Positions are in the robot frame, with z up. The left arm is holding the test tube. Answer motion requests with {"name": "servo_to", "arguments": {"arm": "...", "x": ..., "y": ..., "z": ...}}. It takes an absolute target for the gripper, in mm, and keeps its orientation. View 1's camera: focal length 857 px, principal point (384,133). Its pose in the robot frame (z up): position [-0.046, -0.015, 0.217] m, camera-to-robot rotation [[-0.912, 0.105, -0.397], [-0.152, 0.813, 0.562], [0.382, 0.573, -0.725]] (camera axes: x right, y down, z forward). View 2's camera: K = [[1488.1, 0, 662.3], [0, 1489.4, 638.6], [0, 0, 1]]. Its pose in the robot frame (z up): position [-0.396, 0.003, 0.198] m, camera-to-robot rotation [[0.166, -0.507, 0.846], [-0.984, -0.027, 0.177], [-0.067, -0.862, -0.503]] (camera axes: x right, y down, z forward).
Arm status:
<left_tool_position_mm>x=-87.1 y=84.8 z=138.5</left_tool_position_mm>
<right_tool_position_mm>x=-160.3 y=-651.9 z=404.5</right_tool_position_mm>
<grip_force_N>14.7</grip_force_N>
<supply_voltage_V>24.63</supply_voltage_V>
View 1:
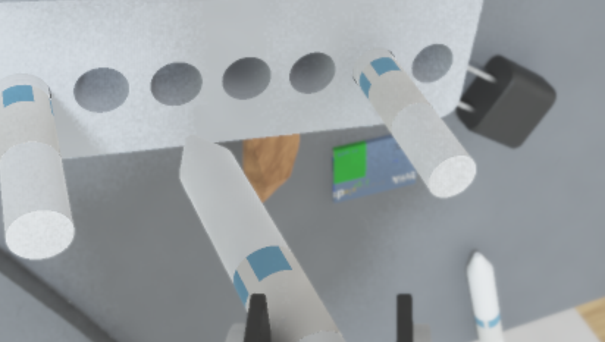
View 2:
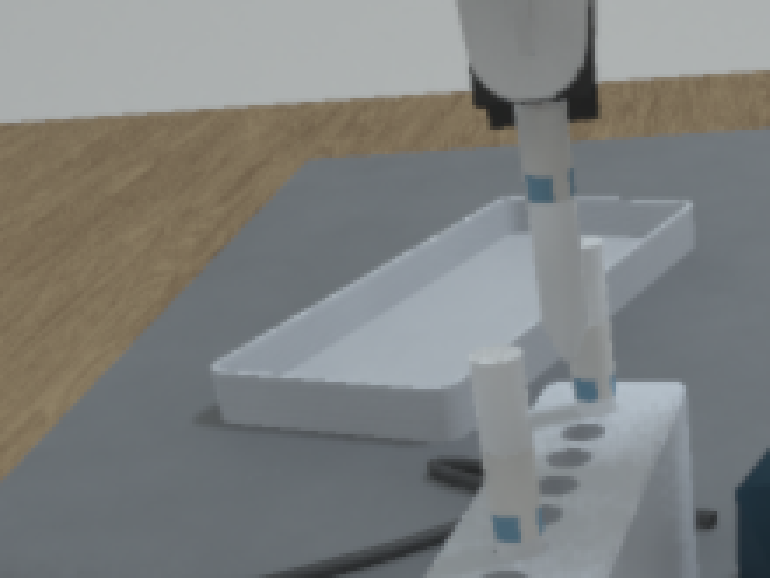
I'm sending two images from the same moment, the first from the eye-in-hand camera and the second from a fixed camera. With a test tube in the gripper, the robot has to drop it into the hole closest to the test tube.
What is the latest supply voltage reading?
24.63 V
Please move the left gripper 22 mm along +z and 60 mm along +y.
{"name": "servo_to", "arguments": {"arm": "left", "x": -87.1, "y": 144.8, "z": 160.5}}
